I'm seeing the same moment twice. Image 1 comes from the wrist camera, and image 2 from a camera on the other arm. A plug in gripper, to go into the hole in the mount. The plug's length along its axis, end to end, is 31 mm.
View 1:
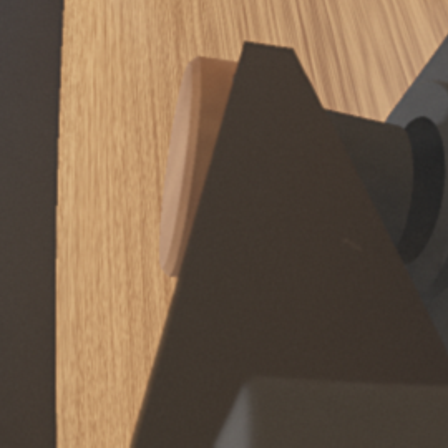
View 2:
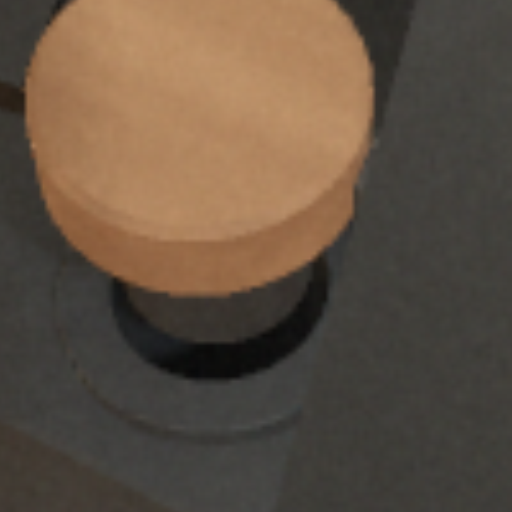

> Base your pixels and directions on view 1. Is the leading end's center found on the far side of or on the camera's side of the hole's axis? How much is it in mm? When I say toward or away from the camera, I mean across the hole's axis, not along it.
0.7 mm to the camera's side
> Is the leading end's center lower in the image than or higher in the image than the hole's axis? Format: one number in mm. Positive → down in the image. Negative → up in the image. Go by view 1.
0.5
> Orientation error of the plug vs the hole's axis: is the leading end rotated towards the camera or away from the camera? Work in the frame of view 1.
Towards
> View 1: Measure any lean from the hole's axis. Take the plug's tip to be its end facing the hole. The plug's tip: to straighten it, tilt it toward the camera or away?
Away, by 4°.
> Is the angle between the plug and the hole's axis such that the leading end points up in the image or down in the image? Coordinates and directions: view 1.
Up
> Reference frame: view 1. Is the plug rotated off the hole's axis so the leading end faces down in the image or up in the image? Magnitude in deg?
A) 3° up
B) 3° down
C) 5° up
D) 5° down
A
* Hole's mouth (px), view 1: (410, 190)
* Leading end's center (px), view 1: (388, 190)
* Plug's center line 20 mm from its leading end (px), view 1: (251, 175)
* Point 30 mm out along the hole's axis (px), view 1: (208, 157)
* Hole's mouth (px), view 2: (219, 284)
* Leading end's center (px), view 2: (216, 258)
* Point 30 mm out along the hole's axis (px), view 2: (178, 109)
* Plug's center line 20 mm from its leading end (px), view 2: (204, 150)
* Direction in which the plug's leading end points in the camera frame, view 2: [0.02, 0.51, 0.86]
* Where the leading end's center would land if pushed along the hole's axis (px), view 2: (220, 277)
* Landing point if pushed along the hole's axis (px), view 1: (411, 194)
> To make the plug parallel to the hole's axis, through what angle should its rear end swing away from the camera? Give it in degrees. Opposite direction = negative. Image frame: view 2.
3
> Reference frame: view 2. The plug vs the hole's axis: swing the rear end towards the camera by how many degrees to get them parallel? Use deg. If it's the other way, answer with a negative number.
-3
